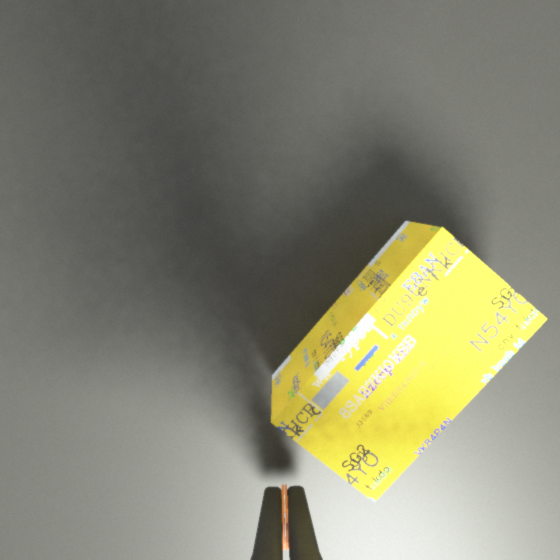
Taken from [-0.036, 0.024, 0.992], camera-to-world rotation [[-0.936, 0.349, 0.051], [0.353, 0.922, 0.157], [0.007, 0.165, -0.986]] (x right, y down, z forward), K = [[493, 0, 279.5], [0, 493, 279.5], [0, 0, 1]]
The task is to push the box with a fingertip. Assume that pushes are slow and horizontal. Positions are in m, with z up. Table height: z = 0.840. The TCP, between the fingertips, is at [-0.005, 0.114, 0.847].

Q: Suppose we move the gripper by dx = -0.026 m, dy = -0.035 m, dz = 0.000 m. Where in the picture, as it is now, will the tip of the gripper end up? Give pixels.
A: [325, 373]

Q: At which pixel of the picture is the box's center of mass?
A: [391, 350]

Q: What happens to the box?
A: It slides, and turns clockwise by about 10° (seen from above).
